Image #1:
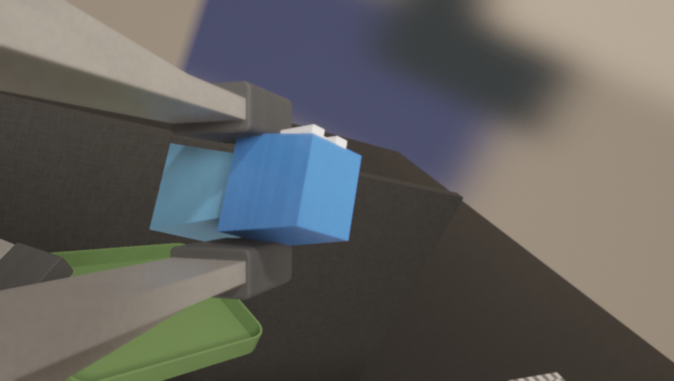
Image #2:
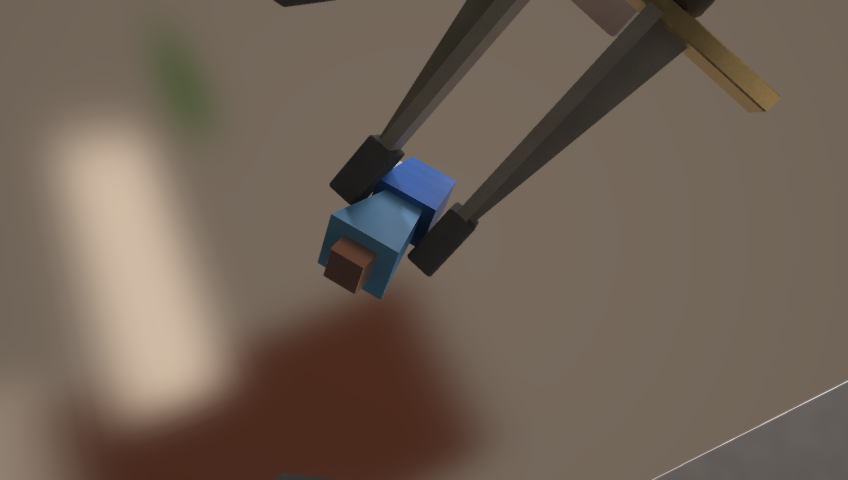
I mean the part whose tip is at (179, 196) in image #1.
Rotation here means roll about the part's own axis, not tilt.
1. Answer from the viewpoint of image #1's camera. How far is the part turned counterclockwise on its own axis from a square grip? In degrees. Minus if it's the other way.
-15
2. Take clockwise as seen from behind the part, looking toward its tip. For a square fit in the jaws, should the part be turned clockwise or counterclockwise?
Counterclockwise
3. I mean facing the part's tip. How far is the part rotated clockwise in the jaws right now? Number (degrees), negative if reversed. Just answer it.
-15
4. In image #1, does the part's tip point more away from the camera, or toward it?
Away
